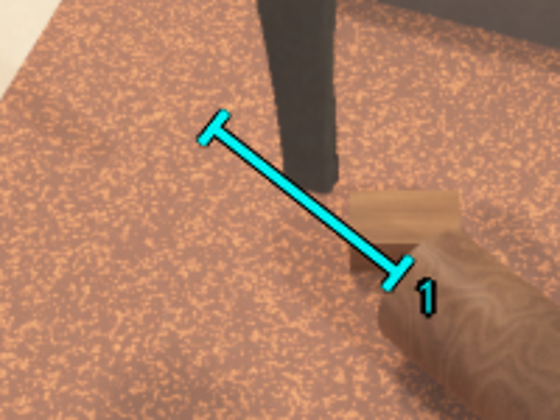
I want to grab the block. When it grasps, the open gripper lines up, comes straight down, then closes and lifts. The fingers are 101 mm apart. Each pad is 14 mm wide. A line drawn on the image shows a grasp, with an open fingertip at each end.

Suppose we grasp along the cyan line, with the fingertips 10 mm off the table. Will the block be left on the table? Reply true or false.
true
